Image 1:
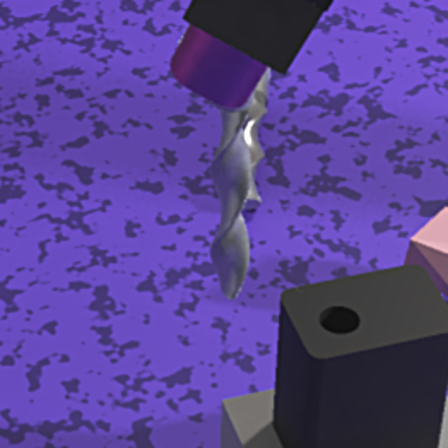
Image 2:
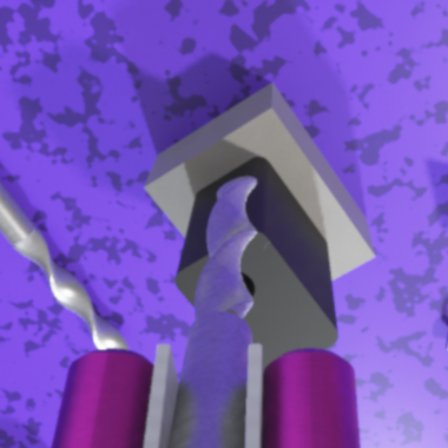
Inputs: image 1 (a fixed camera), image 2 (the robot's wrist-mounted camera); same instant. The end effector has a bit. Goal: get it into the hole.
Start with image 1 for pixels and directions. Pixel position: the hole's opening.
(339, 319)
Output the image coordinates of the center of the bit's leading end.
(228, 286)
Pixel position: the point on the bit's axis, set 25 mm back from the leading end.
(230, 211)
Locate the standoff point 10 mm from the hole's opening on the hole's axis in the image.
(342, 291)
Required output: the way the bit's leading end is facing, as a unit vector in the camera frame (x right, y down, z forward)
[-0.01, 0.76, 0.65]
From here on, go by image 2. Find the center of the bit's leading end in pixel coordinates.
(236, 188)
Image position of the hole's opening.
(234, 288)
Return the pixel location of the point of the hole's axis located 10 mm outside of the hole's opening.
(232, 311)
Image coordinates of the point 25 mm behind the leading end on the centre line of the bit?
(231, 238)
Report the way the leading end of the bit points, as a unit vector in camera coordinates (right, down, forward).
[-0.01, -0.38, 0.92]
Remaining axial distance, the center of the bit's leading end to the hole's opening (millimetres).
2.6 mm
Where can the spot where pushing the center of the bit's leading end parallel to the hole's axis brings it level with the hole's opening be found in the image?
(237, 183)
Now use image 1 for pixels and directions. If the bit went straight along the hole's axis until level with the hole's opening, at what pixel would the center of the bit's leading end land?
(228, 293)
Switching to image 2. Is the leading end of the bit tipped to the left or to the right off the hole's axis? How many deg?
0°
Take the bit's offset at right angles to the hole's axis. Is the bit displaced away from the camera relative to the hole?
No
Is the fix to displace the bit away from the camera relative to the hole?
Yes
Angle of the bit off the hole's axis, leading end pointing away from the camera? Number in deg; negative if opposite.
+1
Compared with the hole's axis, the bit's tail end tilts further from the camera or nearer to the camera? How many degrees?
1° nearer
